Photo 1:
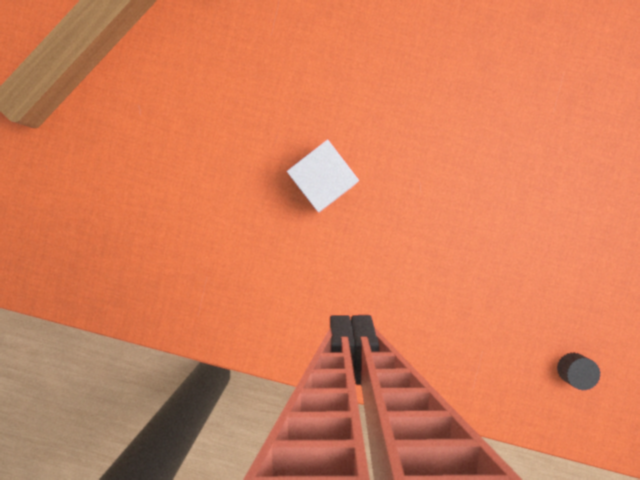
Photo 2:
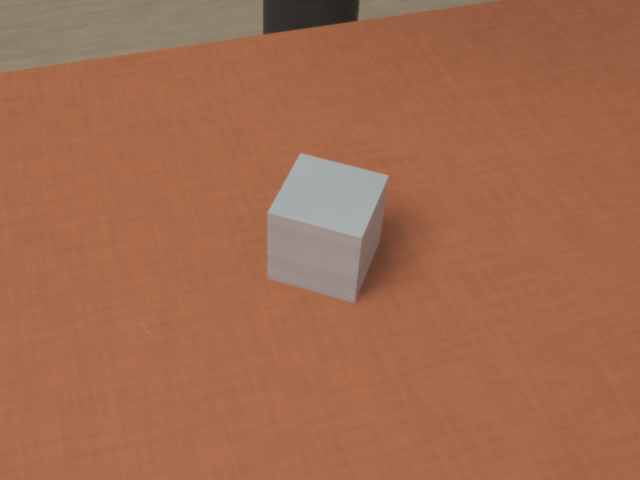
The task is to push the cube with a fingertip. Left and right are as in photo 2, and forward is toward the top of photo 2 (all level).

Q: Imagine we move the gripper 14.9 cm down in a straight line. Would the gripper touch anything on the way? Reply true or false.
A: false
